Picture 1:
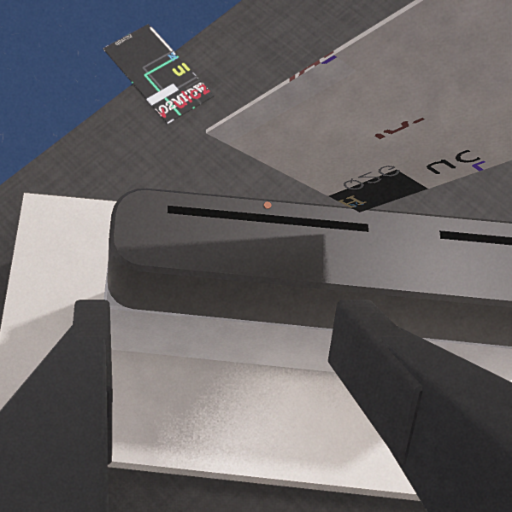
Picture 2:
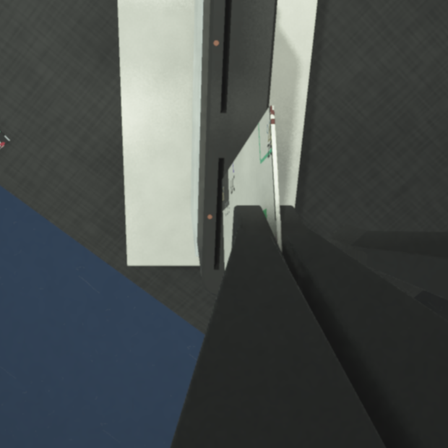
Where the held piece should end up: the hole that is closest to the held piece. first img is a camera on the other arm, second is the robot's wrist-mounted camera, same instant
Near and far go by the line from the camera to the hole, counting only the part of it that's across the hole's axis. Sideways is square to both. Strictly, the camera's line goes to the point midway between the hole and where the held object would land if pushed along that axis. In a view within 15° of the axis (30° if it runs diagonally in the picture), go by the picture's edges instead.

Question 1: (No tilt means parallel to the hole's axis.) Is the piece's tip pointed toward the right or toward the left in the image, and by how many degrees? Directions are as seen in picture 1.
Toward the left, 29°
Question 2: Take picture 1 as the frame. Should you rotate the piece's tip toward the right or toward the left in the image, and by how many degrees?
Toward the right, 29°
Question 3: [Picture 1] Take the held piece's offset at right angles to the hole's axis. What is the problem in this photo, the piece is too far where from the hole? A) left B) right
A
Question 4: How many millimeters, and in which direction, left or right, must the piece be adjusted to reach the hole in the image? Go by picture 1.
1 mm, right
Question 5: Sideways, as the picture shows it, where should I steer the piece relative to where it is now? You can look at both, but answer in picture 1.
Further right
